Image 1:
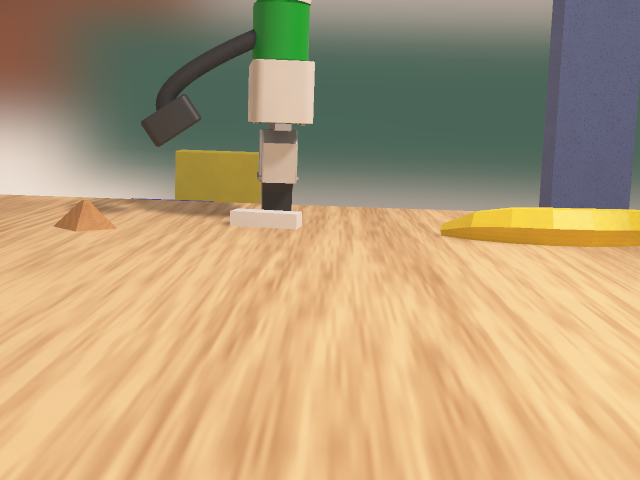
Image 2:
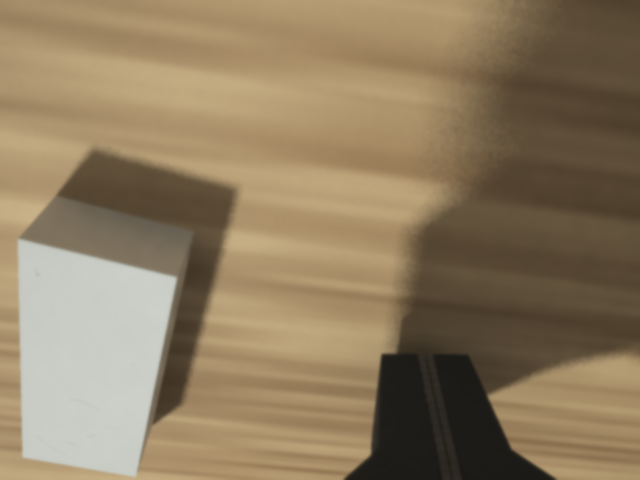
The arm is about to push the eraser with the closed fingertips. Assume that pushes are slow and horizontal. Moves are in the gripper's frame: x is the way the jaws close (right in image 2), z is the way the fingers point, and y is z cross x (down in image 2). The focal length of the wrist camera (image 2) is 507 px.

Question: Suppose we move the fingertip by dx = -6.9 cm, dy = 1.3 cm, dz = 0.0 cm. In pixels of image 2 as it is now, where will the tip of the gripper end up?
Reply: (52, 439)

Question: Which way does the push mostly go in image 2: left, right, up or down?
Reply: left

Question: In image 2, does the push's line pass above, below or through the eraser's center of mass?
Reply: Below it

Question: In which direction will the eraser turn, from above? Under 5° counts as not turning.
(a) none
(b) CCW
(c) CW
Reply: c

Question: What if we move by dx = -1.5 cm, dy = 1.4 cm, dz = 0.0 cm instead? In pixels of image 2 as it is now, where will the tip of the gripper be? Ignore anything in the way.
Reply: (329, 445)

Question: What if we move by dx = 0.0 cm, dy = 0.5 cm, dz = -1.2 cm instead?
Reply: (424, 478)
